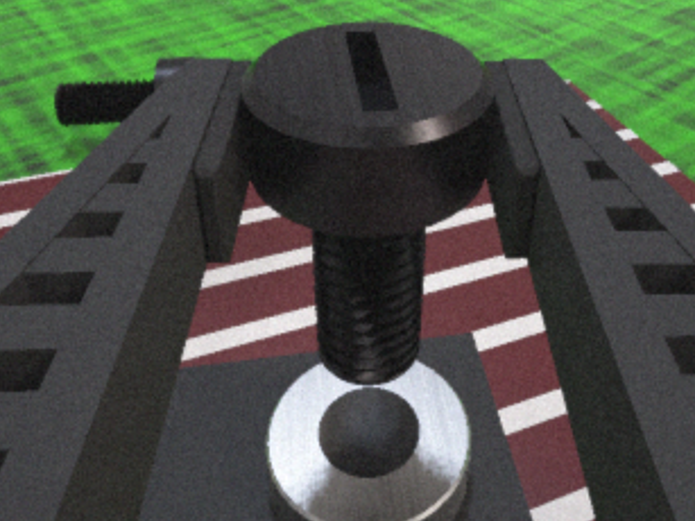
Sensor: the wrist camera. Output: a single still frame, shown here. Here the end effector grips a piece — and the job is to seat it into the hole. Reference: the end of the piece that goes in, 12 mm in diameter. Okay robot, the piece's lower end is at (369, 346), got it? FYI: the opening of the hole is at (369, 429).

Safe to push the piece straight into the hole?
Yes. It's lined up and straight, so push it straight in.
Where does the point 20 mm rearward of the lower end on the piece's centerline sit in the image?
(369, 207)
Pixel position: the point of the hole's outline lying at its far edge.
(369, 387)
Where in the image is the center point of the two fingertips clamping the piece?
(369, 99)
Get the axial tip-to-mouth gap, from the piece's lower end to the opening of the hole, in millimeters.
15.0 mm
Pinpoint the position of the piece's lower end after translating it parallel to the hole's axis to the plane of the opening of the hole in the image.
(369, 429)
